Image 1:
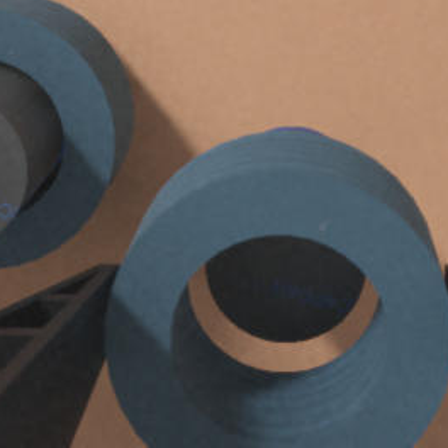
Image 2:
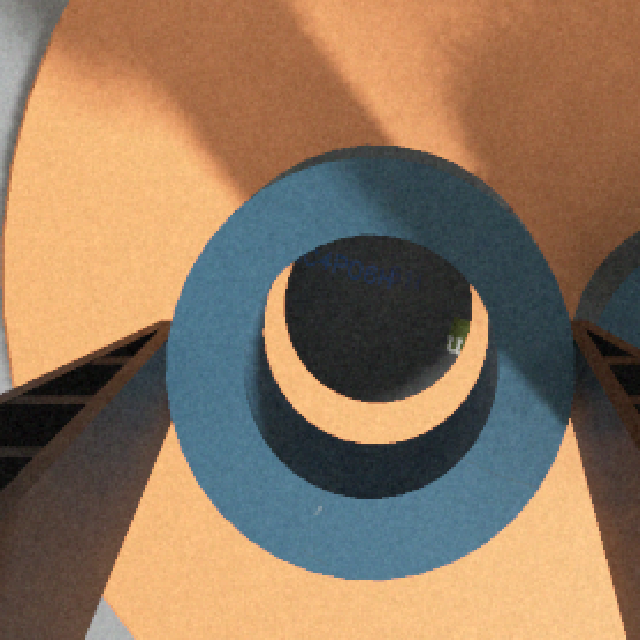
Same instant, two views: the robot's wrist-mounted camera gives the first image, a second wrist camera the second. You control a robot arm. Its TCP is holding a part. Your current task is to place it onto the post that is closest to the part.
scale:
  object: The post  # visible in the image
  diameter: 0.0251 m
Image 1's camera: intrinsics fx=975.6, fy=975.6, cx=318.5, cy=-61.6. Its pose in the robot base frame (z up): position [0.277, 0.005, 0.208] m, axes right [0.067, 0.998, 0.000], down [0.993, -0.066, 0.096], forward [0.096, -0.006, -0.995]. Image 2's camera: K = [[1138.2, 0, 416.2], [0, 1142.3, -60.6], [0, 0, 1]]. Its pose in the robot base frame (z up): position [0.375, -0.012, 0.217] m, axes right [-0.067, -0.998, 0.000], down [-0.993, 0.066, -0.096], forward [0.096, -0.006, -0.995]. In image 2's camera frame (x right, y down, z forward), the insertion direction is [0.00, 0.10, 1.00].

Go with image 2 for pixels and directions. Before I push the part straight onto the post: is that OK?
Yes. It's lined up and straight, so push it straight on.
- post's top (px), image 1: (285,266)
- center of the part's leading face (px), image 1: (284,280)
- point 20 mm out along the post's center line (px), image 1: (280,329)
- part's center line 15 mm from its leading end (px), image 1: (280,330)
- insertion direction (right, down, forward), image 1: [0.00, -0.10, 1.00]
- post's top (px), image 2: (378,305)
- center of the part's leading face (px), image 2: (376,327)
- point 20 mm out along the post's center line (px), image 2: (372,344)
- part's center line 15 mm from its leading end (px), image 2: (371,359)
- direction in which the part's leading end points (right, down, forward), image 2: [0.00, 0.10, 1.00]
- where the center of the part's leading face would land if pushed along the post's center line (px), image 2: (378,313)
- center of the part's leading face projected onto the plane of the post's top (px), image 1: (286,259)
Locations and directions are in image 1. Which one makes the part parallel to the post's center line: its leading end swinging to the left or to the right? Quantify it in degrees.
0 degrees
